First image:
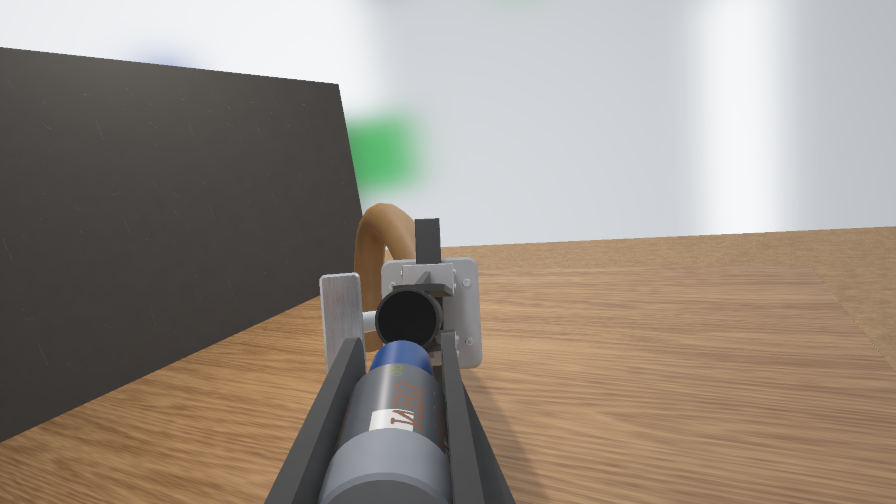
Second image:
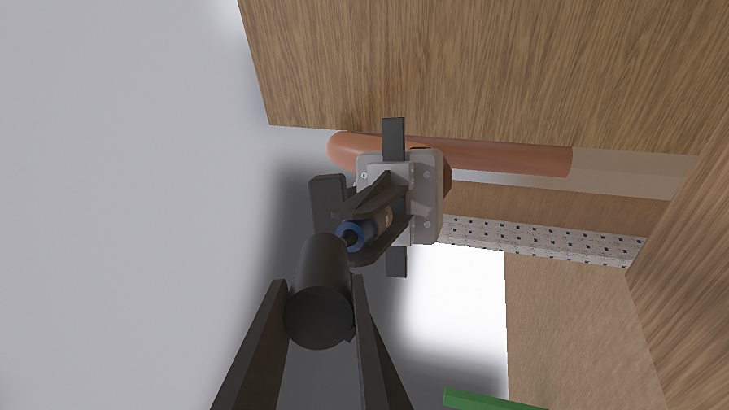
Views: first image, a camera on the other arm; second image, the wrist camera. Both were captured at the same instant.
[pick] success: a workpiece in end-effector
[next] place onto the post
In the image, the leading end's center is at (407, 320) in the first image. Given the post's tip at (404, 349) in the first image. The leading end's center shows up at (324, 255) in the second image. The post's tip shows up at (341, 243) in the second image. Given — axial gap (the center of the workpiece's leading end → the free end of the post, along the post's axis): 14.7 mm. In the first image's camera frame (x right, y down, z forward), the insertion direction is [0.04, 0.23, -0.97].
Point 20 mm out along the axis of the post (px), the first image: (407, 319)
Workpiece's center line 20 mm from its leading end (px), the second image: (322, 276)
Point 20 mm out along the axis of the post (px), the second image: (323, 259)
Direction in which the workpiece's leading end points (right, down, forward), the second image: [-0.06, -0.22, 0.97]
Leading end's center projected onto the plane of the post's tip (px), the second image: (337, 244)
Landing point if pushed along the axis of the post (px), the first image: (404, 341)
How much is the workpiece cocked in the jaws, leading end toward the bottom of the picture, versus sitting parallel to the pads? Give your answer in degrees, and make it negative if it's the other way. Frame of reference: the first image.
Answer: 0
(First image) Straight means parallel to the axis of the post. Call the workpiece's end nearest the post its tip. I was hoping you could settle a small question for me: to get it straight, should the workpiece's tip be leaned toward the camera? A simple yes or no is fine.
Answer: No
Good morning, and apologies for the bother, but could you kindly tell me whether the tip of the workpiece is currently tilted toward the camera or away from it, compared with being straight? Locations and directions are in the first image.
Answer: Toward
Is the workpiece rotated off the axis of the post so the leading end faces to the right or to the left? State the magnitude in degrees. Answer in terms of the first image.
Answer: 5° left
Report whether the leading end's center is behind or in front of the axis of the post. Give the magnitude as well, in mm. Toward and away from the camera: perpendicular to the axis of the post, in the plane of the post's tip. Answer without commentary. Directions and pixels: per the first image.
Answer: 2.0 mm in front
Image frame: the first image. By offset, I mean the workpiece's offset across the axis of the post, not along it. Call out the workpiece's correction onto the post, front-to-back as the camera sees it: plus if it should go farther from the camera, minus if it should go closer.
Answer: +2.0 mm
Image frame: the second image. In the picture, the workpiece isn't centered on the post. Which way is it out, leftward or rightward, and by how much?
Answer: Leftward, 2.0 mm
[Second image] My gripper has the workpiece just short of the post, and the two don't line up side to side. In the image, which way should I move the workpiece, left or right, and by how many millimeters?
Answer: Right, 2.0 mm
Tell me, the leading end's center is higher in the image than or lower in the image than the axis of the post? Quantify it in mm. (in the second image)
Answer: 0.4 mm lower
